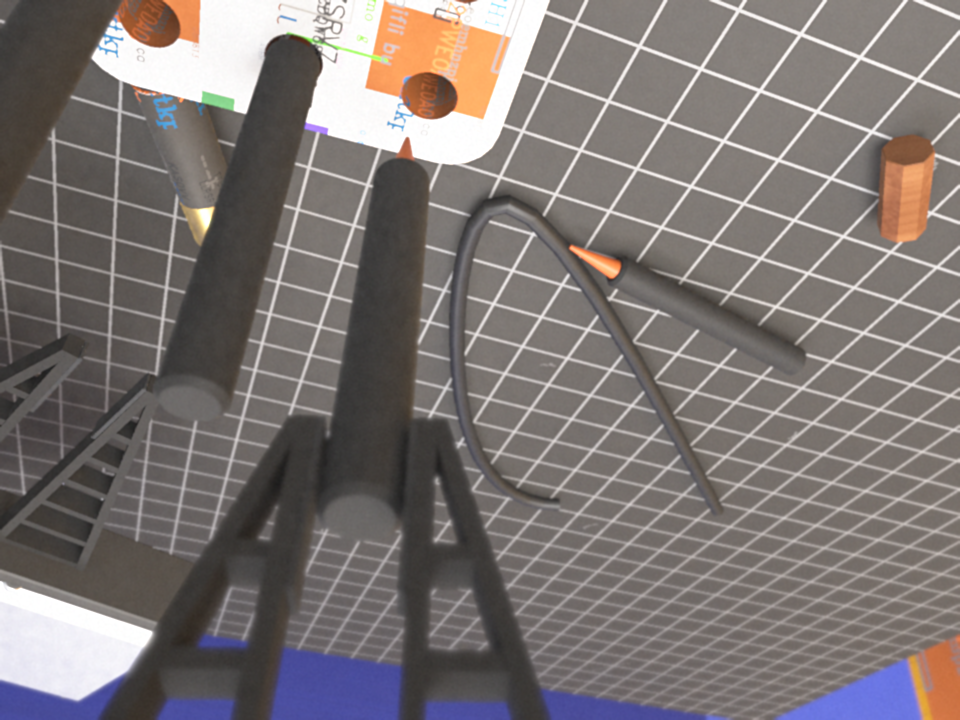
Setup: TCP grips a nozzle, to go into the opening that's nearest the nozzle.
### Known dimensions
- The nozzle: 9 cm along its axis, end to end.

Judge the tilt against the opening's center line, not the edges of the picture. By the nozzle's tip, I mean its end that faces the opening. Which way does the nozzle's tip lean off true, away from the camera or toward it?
Away
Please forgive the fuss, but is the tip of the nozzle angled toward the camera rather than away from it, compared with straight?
No
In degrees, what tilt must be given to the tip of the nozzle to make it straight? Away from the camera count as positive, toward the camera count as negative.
-12.6°
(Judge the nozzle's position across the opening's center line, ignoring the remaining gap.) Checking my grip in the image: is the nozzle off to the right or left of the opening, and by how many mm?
Left, 2.9 mm
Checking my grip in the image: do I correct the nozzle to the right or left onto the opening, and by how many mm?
Right, 2.9 mm
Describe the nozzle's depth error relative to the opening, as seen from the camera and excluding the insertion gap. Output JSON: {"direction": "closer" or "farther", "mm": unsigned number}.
{"direction": "farther", "mm": 6.4}
